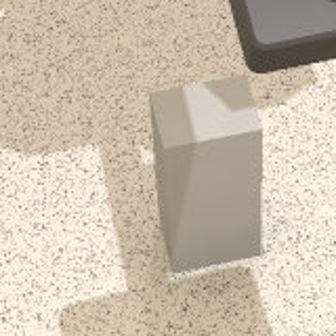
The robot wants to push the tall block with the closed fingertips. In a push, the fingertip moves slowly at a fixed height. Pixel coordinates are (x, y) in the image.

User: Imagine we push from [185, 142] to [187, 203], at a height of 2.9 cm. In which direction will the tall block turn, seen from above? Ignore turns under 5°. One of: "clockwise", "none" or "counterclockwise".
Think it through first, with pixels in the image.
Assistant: In the image, it goes mostly down.
The center of mass is at [207, 177]. Projected to the push's height, it's at [208, 207].
The push's line passes left of the center of mass.
Pushing down, left of the center of mass, turns it counterclockwise.
Answer: counterclockwise
